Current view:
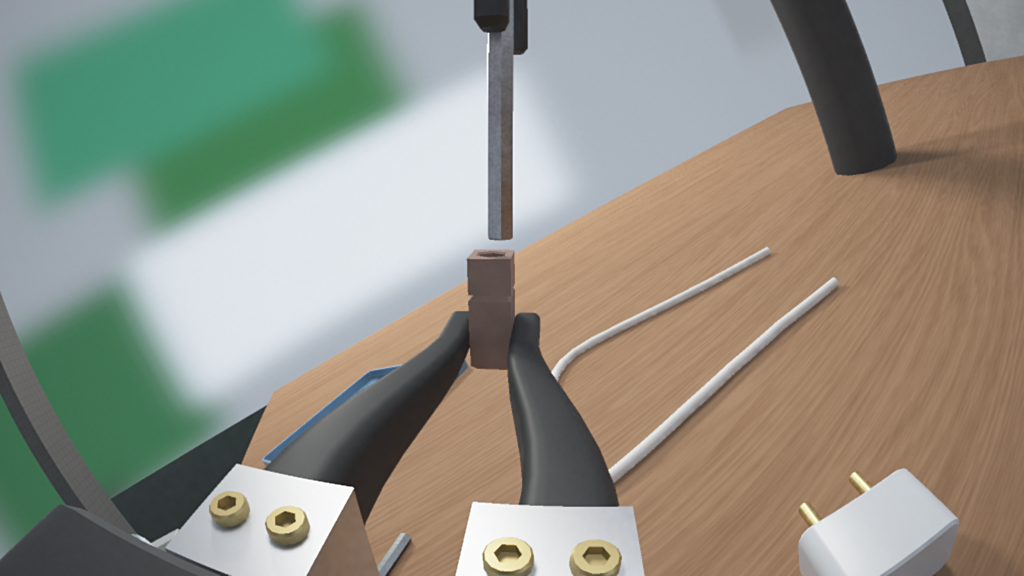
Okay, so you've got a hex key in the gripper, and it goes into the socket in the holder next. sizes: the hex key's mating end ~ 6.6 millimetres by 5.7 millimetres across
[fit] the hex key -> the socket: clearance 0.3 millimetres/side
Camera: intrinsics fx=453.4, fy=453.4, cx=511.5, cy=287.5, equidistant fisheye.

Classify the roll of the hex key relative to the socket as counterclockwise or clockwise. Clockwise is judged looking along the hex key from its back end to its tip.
Counterclockwise
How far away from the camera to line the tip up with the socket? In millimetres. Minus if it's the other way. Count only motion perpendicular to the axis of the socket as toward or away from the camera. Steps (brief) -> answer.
Tip at (500, 238), socket at (491, 254)
Gap along the axis ≈ 4.3 mm
Pushed straight in, it lands at (500, 256)
Its miss has a component of 2.7 px closer to the camera
Scale that way ≈ 0.84 px/mm
Offset = 2.7 / 0.84 = 3.2 mm
Answer: 3.2
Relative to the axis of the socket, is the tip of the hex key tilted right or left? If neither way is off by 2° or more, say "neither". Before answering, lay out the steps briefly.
Tip at (500, 238)
30 mm back along its center line: (500, 110)
If it were straight, that would be at (498, 110)
The difference has a component of 1.2 px right
At about 4.4 px/mm, that's 1.2 / 4.4 = 0.3 mm
Its back end leans asin(0.3 / 30) = 1° that way, so its tip points left
Answer: neither
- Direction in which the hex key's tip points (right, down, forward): [0.00, 0.96, 0.27]
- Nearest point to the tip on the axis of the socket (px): (491, 236)
